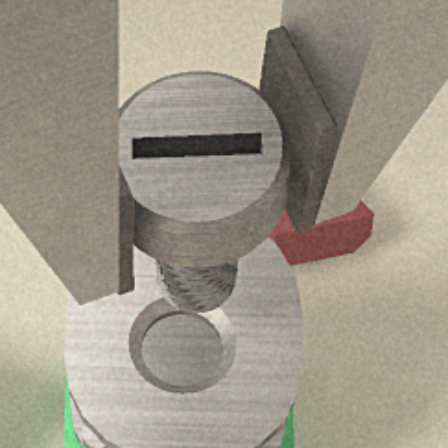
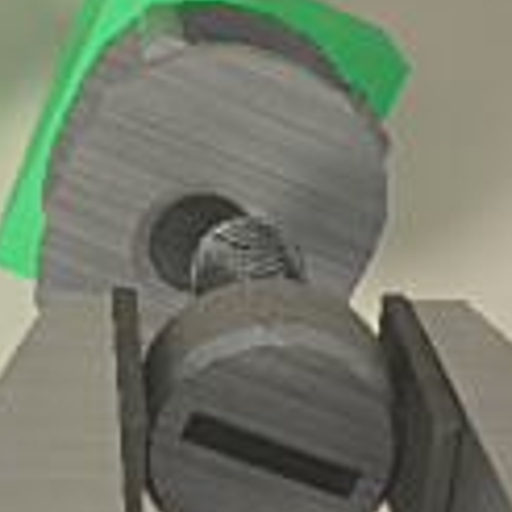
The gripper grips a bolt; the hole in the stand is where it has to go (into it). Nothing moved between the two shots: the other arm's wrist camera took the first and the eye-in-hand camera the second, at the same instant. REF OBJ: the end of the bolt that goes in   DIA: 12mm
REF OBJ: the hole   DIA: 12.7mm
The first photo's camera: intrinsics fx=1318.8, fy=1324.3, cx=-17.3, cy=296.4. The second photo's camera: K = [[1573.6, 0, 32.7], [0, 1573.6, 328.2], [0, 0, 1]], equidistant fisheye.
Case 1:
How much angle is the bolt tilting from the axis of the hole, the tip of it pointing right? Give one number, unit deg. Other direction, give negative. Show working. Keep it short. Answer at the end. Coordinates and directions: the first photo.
Tip at (196, 278)
30 mm back along its center line: (196, 182)
If it were straight, that would be at (206, 178)
The difference has a component of 9.6 px left
At about 7.94 px/mm, that's 9.6 / 7.94 = 1.2 mm
Its back end leans asin(1.2 / 30) = 2° that way, so its tip points right
Final answer: 2
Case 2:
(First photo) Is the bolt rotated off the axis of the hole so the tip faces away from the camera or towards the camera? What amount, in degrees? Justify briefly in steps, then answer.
If it were straight, the bolt would be seen about 25° from end-on
It's seen about 24° from end-on
Its back end leans 25 - 24 = 1° towards the camera, so its tip points away from the camera
Final answer: 1° away
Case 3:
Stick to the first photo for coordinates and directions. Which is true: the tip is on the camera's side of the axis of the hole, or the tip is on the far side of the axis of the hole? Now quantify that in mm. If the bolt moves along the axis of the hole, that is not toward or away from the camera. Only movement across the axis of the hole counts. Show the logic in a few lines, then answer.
The first photo: tip at (196, 278), hole at (182, 343)
The second photo: tip at (247, 266), hole at (204, 251)
Let g be the gap along the axis, d the offset away from the first photo's camera, and s the offset to the right in the first photo
s ≈ 1.2 mm
In the first photo it looks 9.8 mm out along the axis: 0.38 g + 0.93 d - 0.01 s = 9.8
In the second photo it looks 2.4 mm out along the axis: 0.4 g - 0.71 d + 0.58 s = 2.4
Solving: g = 13.3 mm, d = 5.1 mm
Final answer: 5.1 mm to the far side
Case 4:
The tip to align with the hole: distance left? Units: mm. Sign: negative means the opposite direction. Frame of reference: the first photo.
1.2
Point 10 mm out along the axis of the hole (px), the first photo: (184, 317)
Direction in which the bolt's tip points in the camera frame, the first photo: [0.15, 0.39, 0.91]
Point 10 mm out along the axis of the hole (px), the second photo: (211, 287)
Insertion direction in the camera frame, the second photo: [0.02, -0.44, 0.90]
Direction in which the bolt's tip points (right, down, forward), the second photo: [0.07, -0.44, 0.90]
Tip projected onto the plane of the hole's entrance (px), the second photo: (235, 219)
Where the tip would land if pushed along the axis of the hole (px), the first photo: (192, 313)
